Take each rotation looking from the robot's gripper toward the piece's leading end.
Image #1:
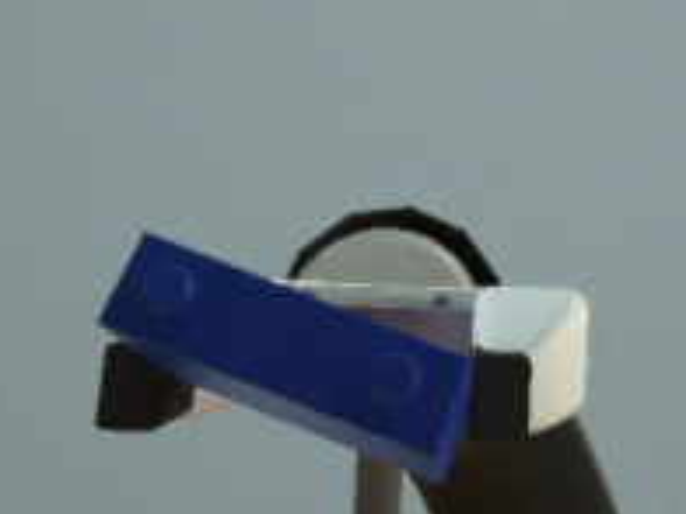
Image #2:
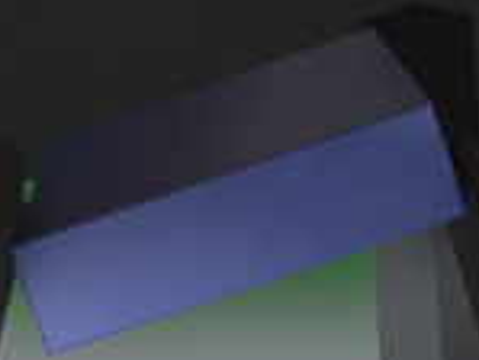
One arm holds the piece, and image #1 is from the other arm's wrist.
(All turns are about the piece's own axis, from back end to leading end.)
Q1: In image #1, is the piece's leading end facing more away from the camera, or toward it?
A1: toward
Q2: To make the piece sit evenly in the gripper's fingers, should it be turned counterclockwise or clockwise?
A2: clockwise
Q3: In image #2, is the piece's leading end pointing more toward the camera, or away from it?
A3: away
